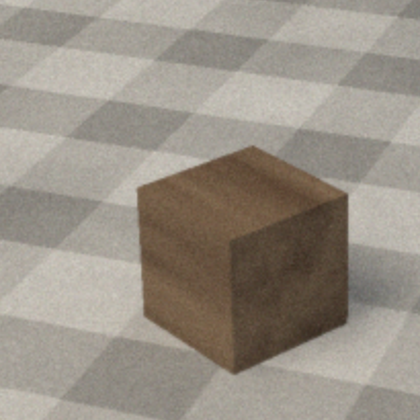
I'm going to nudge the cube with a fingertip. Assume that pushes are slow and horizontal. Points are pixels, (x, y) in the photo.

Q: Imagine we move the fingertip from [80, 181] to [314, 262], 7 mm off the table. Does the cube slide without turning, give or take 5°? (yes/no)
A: no
